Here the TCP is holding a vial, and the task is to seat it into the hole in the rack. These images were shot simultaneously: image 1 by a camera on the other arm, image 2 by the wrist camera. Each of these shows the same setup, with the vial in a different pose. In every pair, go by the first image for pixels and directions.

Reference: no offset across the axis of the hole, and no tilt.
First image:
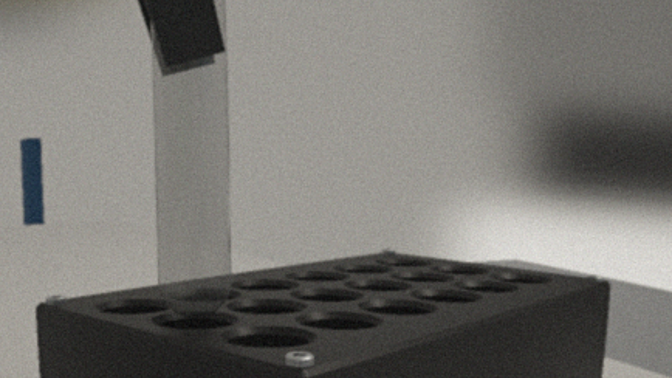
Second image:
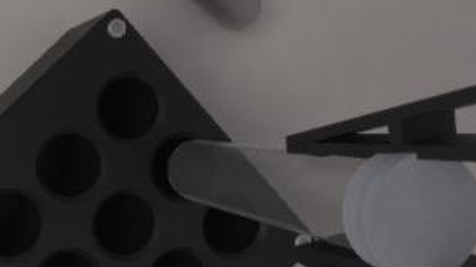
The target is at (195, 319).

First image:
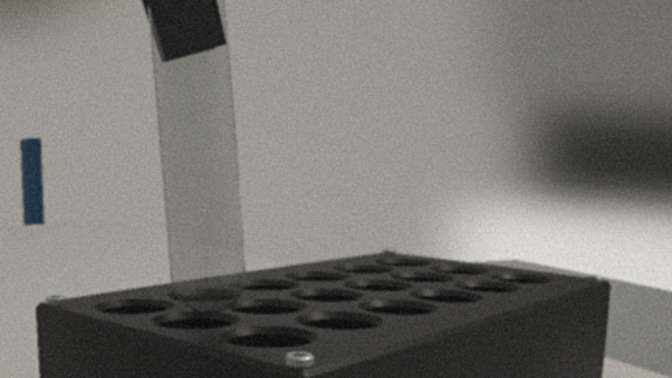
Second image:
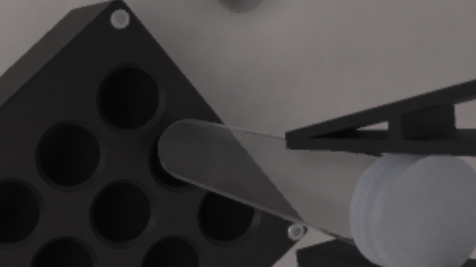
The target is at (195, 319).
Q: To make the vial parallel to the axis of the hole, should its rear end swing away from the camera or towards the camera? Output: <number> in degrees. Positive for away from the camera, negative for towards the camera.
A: 0.7

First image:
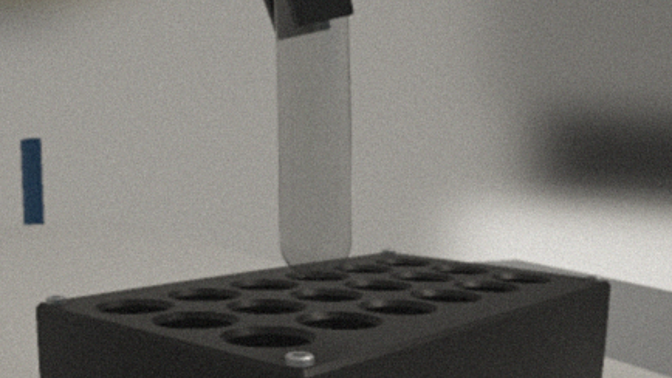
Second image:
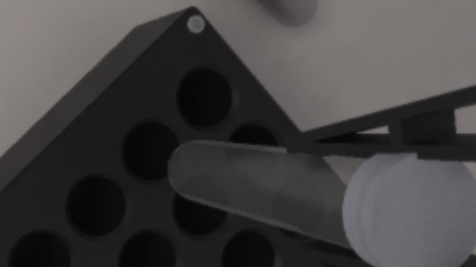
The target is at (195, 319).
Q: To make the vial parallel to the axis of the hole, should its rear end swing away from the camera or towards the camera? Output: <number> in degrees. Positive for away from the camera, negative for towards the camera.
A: 0.0

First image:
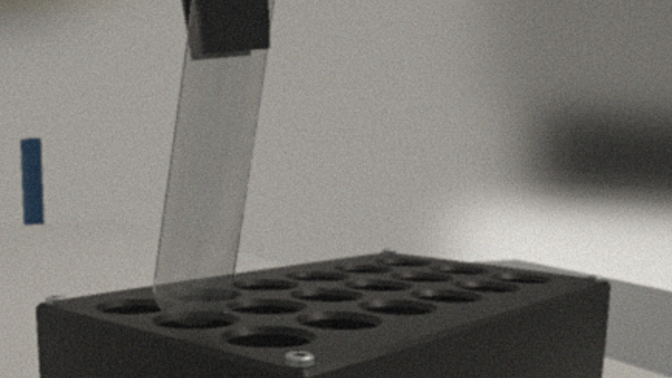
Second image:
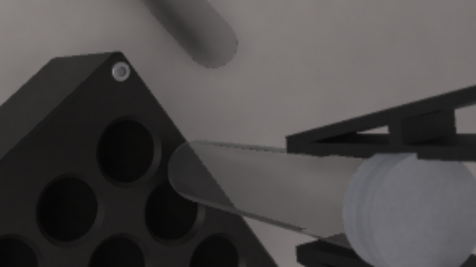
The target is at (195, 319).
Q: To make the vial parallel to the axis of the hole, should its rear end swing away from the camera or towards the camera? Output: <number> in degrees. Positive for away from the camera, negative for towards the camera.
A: 2.4

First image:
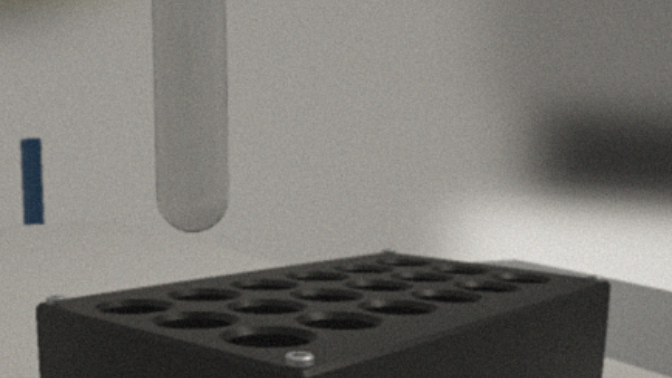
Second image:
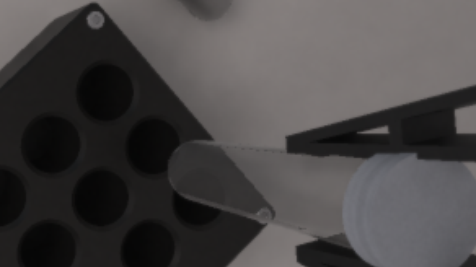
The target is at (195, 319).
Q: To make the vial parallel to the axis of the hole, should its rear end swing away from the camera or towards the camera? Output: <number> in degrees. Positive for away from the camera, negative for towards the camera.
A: 1.8
